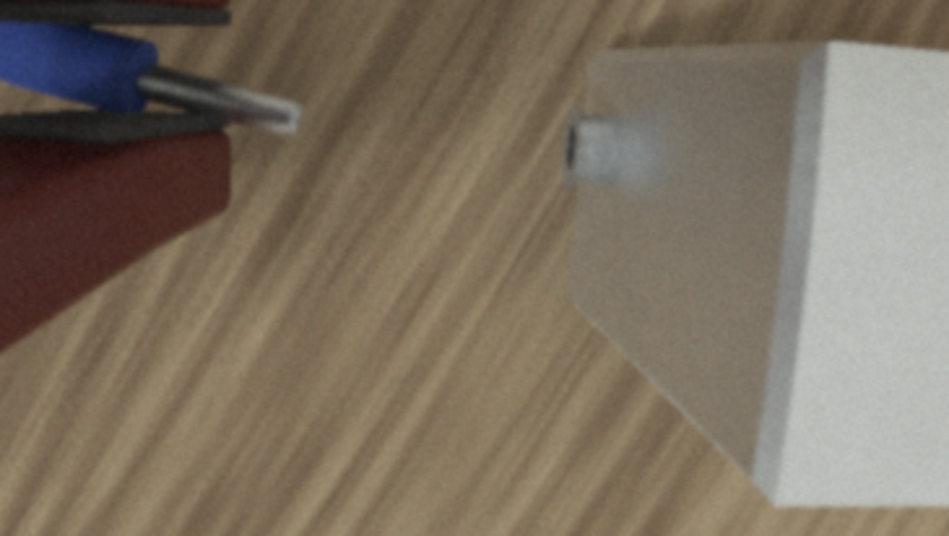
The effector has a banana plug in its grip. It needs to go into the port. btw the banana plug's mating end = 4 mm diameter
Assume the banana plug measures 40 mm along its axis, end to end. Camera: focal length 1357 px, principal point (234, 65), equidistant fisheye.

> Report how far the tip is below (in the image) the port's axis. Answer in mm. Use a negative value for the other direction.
-0.5
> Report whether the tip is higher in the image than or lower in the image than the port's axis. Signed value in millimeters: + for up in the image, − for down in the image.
0.5
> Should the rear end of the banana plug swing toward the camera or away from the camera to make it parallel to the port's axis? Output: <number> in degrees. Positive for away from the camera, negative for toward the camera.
-16
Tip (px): (301, 120)
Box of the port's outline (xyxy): [567, 125, 575, 169]
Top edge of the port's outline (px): (573, 125)
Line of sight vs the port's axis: 79°
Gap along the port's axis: 27.2 mm
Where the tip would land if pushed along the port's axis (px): (571, 142)
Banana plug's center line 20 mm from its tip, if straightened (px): (103, 104)
